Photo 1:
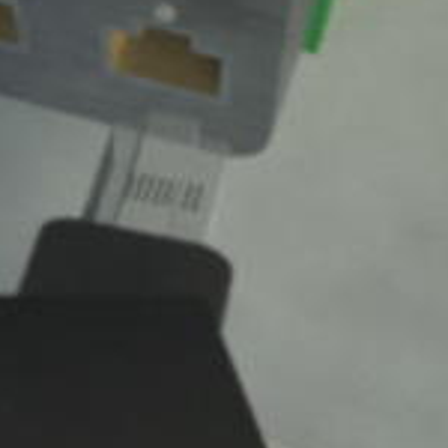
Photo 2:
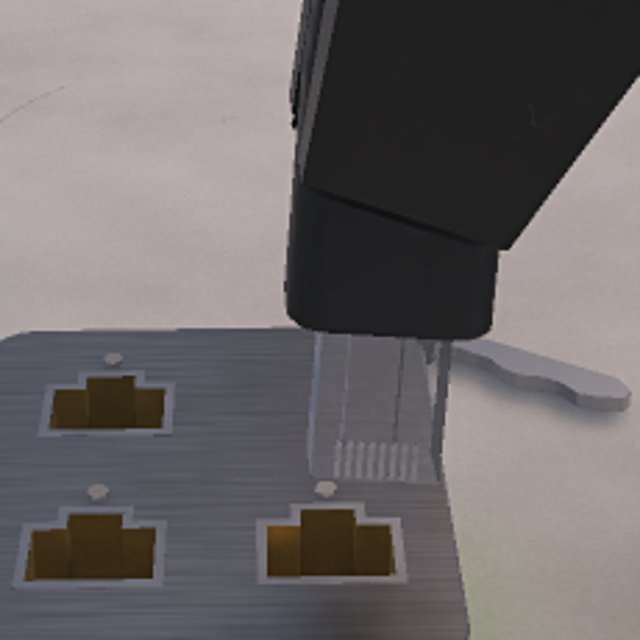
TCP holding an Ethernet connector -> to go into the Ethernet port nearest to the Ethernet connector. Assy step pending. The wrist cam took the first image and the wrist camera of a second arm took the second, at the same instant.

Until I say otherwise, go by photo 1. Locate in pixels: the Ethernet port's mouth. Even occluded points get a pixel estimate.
(165, 64)
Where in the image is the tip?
(170, 153)
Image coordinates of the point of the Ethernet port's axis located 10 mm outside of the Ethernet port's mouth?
(134, 145)
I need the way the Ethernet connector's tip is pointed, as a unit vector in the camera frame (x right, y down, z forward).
[0.26, -0.83, 0.49]
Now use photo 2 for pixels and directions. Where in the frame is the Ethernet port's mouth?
(330, 550)
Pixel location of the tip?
(371, 467)
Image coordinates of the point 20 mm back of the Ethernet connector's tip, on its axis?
(390, 259)
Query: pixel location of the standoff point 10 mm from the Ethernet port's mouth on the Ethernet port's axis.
(330, 464)
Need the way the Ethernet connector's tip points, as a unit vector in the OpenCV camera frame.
[-0.07, 0.98, 0.18]
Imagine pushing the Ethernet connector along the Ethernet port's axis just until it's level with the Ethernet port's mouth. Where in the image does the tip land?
(369, 550)
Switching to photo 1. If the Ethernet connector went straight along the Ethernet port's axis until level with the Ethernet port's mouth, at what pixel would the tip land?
(199, 73)
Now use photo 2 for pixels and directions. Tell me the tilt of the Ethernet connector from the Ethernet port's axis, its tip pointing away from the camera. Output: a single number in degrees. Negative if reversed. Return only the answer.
-13
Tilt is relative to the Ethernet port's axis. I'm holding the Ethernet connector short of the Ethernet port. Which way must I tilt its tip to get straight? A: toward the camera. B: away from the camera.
B
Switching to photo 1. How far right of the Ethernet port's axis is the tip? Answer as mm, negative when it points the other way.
4
